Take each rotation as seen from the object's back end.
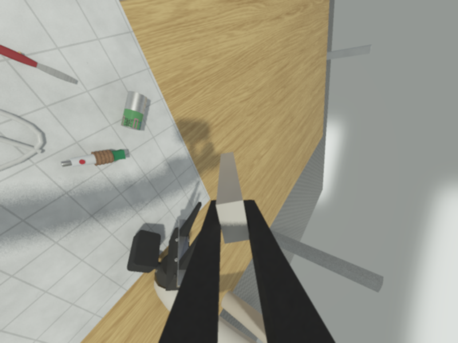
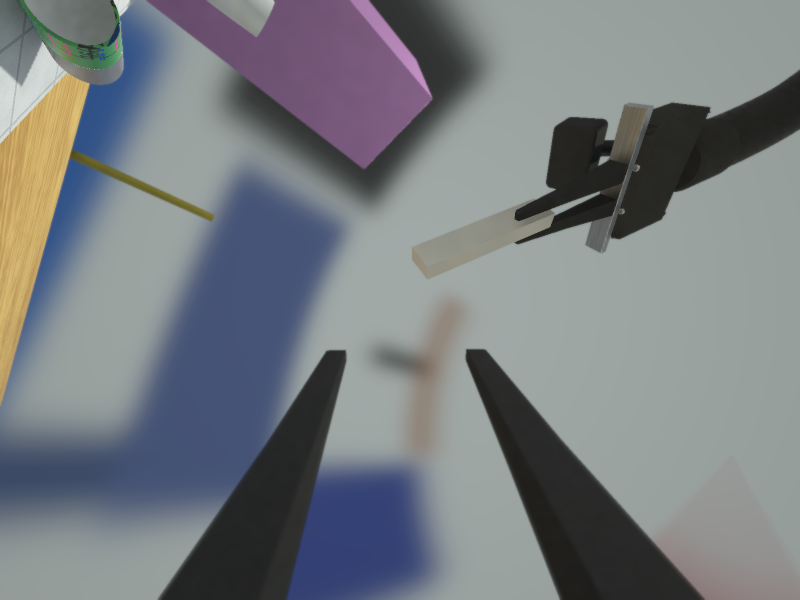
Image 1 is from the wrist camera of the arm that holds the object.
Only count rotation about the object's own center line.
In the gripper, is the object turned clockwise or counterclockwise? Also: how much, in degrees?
10° counterclockwise
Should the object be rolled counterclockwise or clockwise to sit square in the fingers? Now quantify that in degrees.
10° clockwise
